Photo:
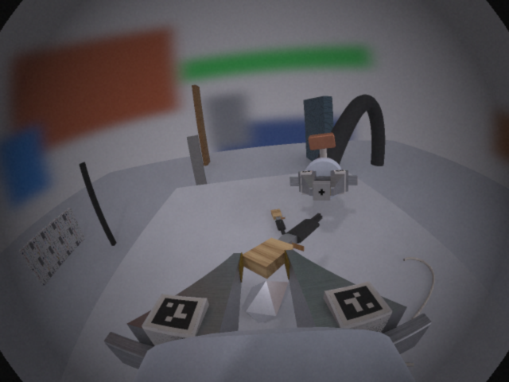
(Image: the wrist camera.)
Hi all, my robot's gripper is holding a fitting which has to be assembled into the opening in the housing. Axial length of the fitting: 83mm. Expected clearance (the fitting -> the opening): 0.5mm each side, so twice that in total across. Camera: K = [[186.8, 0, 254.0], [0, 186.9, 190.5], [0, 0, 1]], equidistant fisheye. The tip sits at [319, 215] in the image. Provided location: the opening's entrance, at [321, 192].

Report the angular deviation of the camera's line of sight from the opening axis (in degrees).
15
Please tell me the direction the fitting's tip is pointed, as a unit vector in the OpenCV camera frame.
[0.69, -0.25, 0.68]
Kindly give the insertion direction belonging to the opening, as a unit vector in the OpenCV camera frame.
[0.38, -0.24, 0.89]
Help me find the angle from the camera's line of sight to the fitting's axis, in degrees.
33
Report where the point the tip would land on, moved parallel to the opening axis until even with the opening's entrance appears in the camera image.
[322, 195]
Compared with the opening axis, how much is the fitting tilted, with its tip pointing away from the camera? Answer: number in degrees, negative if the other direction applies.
-5
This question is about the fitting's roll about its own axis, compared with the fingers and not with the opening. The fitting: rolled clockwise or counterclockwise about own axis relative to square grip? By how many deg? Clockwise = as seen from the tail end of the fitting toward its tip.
Hard to tell from this view: somewhere between 33° clockwise and 11° counterclockwise. A closer look or another angle would help.
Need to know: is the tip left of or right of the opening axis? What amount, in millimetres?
2.0 mm right
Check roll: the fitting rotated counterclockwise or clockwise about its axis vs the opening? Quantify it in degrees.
Can't tell exactly from this view: probably between 12° clockwise and 31° counterclockwise. I'd look again from closer, or from another side.
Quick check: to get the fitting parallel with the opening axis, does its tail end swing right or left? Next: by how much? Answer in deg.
21° right
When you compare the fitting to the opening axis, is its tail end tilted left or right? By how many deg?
21° left
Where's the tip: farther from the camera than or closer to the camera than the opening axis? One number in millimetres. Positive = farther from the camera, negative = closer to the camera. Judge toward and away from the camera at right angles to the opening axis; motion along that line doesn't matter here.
3.8
